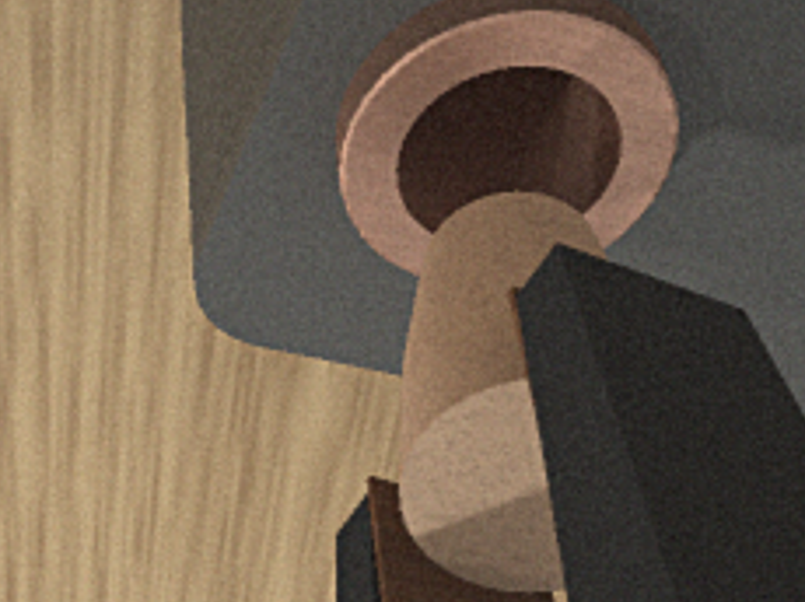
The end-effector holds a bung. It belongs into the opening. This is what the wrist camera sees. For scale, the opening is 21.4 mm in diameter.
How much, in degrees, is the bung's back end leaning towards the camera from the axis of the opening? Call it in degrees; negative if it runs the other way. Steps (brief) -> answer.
If it were straight, the bung would be seen about 43° from end-on
It's seen about 33° from end-on
Its back end leans 43 - 33 = 10° closer to the camera, so its tip points farther from the camera
So: 10
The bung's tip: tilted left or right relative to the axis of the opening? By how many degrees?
3 degrees right
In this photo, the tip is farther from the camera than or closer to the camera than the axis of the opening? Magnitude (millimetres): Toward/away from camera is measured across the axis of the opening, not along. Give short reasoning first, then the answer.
Tip at (510, 269), opening at (508, 162)
Gap along the axis ≈ 12.4 mm
Pushed straight in, it lands at (490, 184)
Its miss has a component of 16.6 px farther from the camera
Scale that way ≈ 8.15 px/mm
Offset = 16.6 / 8.15 = 2.0 mm
So: 2.0 mm farther
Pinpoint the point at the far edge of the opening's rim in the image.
(527, 243)
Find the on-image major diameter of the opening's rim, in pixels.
231
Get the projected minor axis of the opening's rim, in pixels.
176
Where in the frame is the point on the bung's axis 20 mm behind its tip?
(529, 401)
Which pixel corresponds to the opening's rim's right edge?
(621, 130)
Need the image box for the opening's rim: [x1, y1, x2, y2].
[396, 66, 621, 248]
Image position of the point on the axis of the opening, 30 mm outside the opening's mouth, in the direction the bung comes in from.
(564, 384)
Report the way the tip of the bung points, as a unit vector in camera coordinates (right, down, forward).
[0.07, -0.67, 0.74]
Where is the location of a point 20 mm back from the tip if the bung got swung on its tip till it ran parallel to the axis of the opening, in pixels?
(548, 427)
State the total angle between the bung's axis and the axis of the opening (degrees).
10
